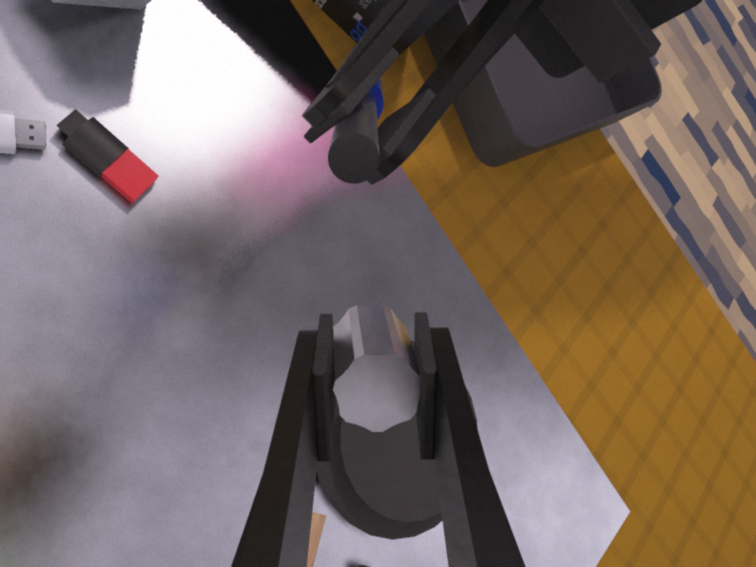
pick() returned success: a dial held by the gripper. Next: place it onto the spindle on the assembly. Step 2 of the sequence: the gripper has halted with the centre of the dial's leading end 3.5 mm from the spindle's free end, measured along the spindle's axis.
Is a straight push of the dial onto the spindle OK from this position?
Not yet. Swing the dial's back end 4° left and 4° away from the camera, pivoting on its leading end. Move the dial 3.6 mm left and 33.4 mm towards the camera. Then guide it straight on.
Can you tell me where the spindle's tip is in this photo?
(353, 158)
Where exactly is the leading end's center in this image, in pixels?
(369, 338)
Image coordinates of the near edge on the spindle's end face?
(354, 132)
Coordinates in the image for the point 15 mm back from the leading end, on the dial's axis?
(376, 377)
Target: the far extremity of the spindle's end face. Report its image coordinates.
(353, 183)
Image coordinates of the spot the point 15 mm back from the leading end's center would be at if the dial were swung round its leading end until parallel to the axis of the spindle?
(369, 382)
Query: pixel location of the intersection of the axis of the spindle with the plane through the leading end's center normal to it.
(353, 163)
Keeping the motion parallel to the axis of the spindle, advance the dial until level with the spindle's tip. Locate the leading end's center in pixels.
(369, 329)
